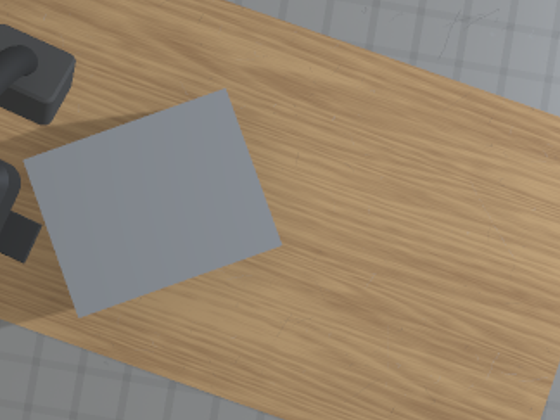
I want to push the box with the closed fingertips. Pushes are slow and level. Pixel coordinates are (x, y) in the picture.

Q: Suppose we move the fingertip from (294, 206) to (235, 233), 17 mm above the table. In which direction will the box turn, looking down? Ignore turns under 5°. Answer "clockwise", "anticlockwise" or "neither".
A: clockwise
